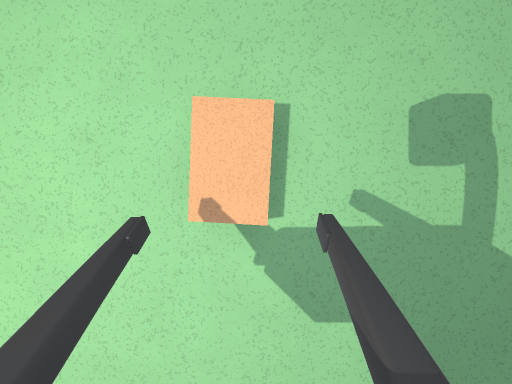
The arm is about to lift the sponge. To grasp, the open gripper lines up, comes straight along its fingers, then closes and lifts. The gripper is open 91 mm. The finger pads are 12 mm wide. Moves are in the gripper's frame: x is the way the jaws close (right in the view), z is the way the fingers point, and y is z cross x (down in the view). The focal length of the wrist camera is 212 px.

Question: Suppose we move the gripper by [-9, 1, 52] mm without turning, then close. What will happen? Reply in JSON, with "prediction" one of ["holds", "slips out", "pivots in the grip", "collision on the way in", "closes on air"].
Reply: {"prediction": "holds"}

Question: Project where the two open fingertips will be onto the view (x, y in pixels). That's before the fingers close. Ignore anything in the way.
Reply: [166, 177] and [288, 175]

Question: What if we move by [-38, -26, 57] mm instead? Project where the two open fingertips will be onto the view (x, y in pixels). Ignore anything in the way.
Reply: [119, 142] and [248, 139]

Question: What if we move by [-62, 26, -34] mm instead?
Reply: [5, 314] and [194, 313]

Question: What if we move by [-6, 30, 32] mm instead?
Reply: [171, 224] and [293, 223]

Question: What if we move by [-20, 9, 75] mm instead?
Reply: [166, 172] and [272, 170]
